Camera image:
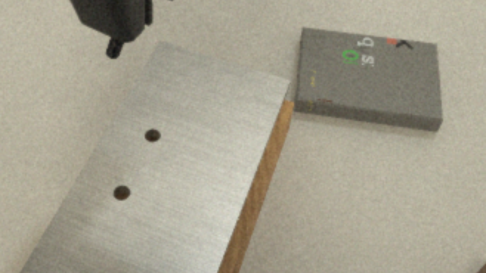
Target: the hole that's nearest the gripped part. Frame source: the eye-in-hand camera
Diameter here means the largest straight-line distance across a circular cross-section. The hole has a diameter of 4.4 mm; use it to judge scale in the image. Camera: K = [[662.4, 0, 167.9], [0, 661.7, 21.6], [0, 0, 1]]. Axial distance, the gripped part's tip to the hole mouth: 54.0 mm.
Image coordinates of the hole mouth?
(121, 192)
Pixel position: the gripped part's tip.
(112, 53)
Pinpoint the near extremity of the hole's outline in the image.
(122, 199)
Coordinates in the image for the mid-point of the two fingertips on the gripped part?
(136, 1)
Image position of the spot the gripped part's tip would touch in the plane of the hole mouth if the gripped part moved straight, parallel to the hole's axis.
(124, 193)
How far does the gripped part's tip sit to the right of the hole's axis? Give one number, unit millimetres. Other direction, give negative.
+0.6
